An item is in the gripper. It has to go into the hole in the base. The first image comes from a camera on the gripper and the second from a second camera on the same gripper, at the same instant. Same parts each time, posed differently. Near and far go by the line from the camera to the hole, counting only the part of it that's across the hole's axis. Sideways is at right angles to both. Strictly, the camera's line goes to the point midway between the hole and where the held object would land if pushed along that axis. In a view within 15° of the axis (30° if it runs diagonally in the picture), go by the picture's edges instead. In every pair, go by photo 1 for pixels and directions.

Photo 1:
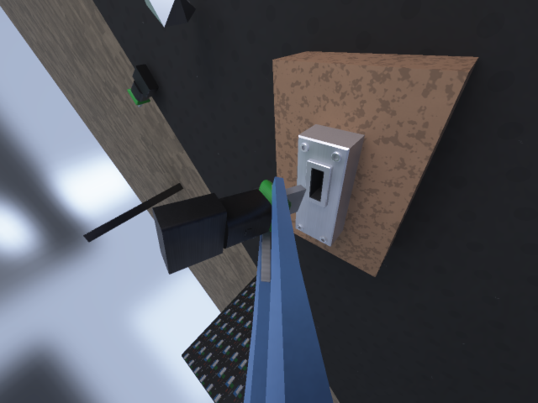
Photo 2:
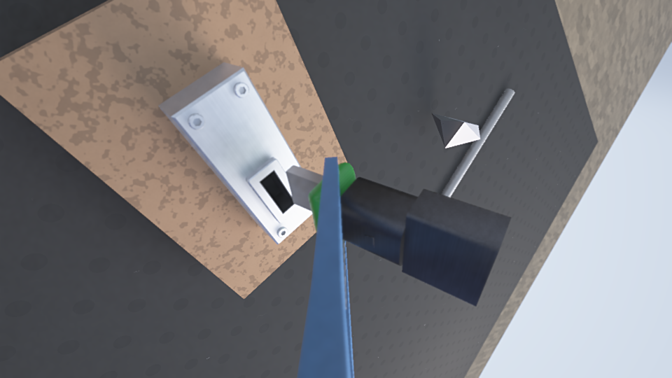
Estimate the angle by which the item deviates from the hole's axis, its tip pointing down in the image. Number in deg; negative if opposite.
19
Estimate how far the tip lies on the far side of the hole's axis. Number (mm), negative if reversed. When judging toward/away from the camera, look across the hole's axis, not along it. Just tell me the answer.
7.7
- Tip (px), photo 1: (299, 198)
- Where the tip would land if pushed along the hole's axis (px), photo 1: (308, 190)

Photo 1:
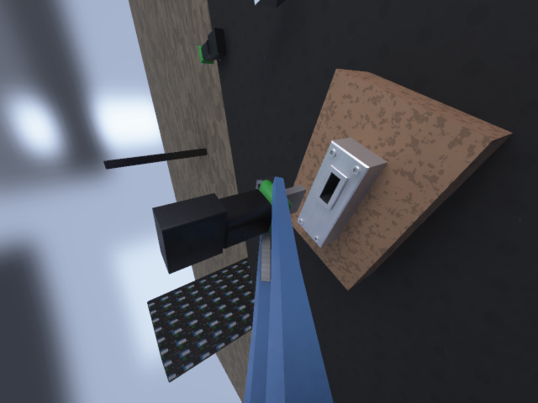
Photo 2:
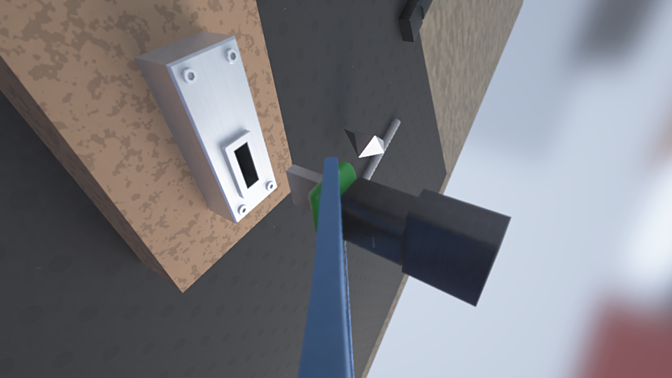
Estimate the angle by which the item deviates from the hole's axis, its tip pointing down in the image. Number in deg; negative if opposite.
0
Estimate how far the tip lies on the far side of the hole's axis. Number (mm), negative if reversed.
0.0
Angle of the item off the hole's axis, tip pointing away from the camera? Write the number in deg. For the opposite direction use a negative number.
0
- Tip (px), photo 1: (299, 198)
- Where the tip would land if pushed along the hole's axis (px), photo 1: (329, 188)

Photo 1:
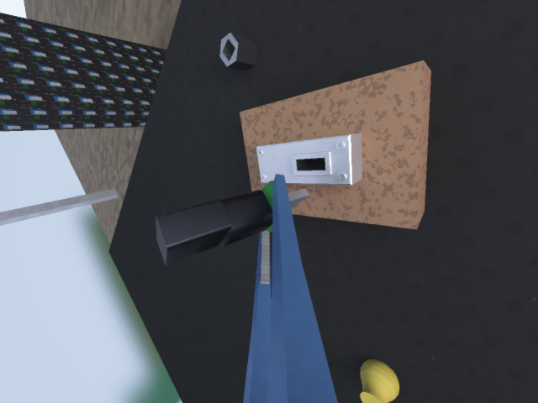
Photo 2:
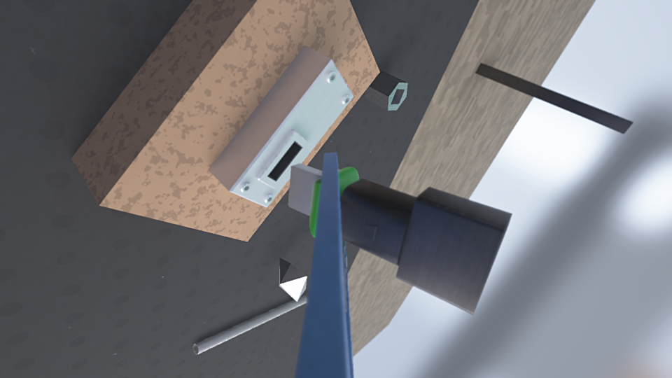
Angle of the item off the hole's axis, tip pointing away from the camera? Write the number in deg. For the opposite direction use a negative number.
-14
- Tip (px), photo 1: (299, 198)
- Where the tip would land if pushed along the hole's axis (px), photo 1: (318, 189)
